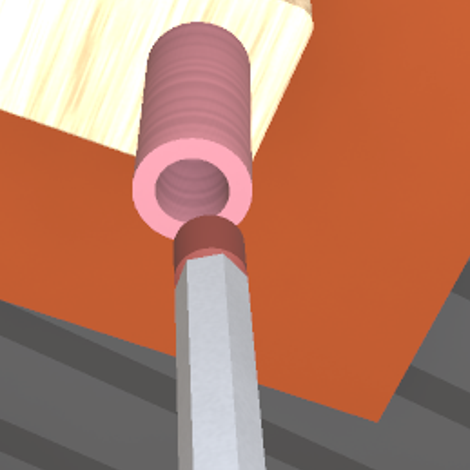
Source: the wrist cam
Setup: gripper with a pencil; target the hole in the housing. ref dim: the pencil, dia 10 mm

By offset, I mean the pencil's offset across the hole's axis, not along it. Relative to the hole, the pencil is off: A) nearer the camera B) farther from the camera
B
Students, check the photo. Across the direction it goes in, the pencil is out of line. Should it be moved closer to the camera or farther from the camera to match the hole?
Closer
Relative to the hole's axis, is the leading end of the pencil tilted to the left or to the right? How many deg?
left, 2.7°
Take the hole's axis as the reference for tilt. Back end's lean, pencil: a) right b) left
a
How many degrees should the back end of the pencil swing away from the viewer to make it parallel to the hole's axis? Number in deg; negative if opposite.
0.0
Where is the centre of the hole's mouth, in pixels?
[192, 191]
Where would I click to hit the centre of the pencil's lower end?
[208, 241]
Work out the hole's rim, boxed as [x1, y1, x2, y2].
[154, 158, 229, 223]
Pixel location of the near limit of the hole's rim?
[193, 158]
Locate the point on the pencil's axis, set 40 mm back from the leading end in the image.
[219, 421]
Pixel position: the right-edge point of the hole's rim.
[229, 192]
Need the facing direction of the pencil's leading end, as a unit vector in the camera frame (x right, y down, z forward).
[-0.05, -0.47, 0.88]
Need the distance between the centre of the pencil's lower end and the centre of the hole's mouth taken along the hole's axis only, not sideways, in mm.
11.1 mm
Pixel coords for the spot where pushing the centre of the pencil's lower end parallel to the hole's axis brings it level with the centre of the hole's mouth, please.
[210, 201]
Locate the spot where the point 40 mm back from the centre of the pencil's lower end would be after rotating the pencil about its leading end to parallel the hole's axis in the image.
[203, 421]
